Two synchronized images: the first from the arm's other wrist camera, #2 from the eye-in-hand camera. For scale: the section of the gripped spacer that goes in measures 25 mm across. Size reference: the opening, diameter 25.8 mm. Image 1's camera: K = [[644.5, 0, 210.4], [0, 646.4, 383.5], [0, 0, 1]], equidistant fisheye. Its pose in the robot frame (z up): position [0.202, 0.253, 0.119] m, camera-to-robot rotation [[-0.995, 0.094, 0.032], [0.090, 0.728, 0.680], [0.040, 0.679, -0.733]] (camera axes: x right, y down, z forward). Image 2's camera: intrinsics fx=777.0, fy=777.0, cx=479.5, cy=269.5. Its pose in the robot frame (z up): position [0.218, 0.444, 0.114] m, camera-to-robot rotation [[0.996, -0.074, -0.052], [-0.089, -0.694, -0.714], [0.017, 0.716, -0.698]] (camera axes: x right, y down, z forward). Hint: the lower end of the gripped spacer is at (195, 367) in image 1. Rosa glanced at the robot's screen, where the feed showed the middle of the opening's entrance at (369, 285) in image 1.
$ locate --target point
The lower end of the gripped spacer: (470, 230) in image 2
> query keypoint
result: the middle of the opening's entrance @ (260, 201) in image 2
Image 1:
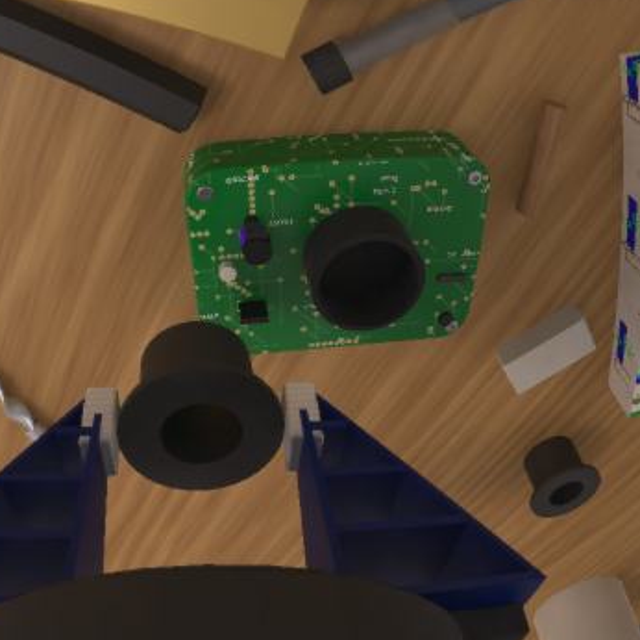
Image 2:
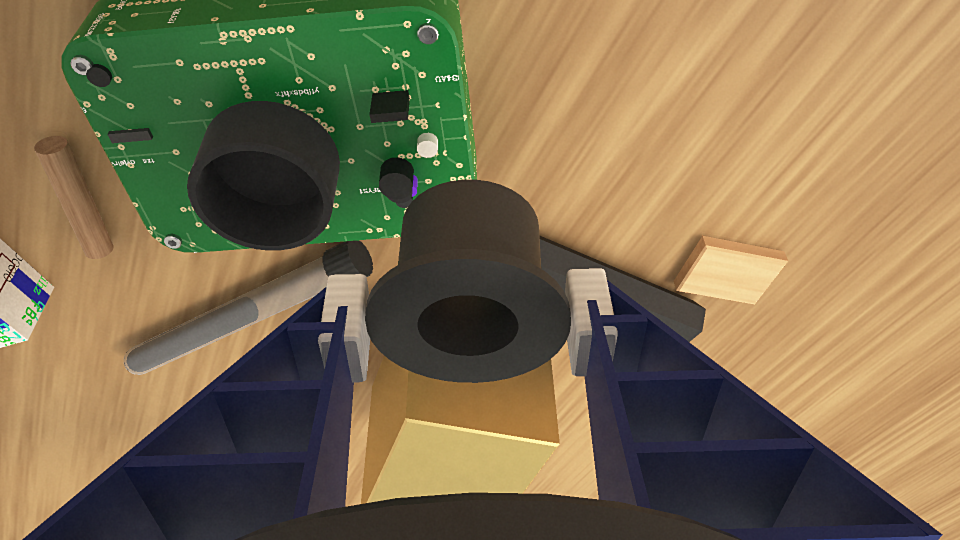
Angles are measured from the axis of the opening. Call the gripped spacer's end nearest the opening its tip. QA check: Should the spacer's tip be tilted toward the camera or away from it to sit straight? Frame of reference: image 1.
The tip should be tilted 3.0° toward the camera.
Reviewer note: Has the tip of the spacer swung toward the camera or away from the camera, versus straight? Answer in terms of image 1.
The tip has swung 3.0° away from the camera.
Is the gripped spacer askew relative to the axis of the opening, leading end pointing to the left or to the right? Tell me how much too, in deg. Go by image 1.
Left, 2.4°
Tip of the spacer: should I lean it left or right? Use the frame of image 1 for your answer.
Right.
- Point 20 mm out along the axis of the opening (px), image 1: (390, 336)
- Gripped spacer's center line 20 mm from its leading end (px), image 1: (200, 428)
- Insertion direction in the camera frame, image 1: [-0.04, -0.68, 0.73]
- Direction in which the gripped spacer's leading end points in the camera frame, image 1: [-0.07, -0.63, 0.77]
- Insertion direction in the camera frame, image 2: [-0.02, -0.72, 0.70]
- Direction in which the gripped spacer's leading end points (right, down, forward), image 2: [0.01, -0.76, 0.65]
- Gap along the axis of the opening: 19 mm
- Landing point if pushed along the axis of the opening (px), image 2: (469, 165)
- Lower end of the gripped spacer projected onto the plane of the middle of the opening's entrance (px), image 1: (194, 316)
